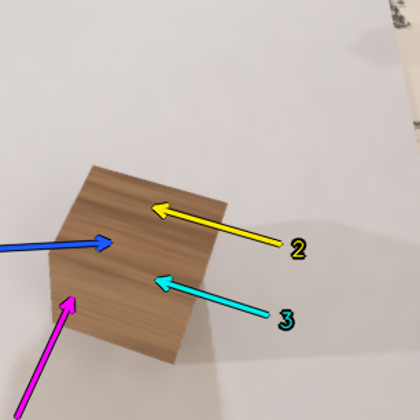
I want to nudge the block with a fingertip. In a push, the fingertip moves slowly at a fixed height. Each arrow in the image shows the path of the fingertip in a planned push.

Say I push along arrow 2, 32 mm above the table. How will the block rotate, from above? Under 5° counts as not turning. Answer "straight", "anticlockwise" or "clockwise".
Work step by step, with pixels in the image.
The push goes from (279, 244) to (155, 207).
In the image, it goes mostly left.
The center of mass is at (134, 267). Projected to the push's height, it's at (137, 241).
The push's line passes above the center of mass.
Pushing left, above the center of mass, turns it counterclockwise.
Answer: anticlockwise
